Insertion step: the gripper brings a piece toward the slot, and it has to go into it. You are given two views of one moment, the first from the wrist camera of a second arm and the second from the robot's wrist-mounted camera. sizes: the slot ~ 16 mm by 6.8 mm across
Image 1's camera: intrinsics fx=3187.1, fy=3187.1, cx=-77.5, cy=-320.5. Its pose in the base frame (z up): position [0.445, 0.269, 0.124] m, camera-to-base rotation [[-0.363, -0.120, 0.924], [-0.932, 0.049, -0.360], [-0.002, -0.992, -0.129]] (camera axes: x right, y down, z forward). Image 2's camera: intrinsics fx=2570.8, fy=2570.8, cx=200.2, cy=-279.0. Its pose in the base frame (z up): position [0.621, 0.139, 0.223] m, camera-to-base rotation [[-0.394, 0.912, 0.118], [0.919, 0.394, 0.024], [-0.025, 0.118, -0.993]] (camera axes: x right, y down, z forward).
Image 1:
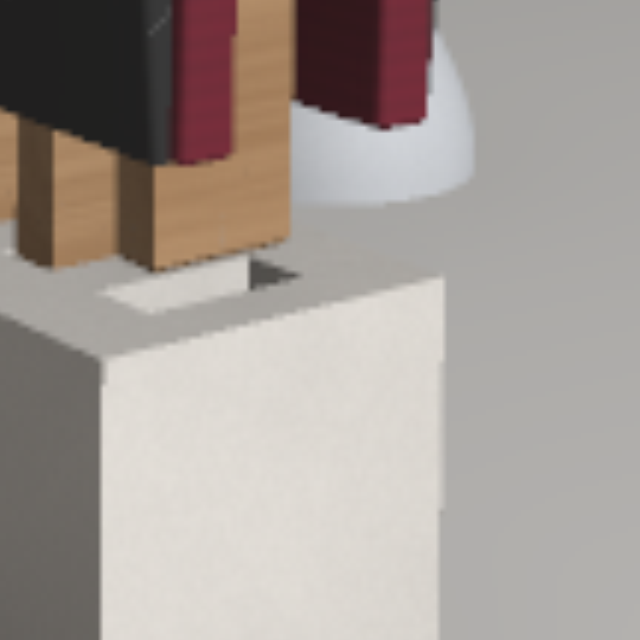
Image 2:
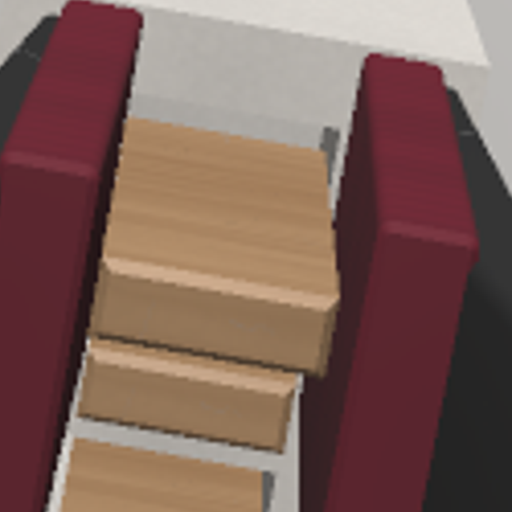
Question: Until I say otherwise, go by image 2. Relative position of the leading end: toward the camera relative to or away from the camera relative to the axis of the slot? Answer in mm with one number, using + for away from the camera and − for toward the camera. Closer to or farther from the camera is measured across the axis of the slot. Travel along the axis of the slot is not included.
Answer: 0
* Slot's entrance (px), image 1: [200, 284]
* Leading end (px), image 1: [203, 252]
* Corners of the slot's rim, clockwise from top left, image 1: [97, 291], [249, 256], [303, 277], [149, 313]
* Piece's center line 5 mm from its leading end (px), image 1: [203, 193]
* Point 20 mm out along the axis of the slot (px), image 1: [203, 44]
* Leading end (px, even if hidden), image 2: [220, 164]
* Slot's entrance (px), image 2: [223, 155]
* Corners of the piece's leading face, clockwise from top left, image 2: [135, 123], [314, 155], [304, 205], [126, 174]
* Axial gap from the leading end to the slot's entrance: 3 mm
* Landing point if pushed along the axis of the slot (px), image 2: [220, 154]
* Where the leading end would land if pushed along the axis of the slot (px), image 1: [202, 283]
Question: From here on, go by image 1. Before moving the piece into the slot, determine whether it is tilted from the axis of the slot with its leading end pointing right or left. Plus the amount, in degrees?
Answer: 0°
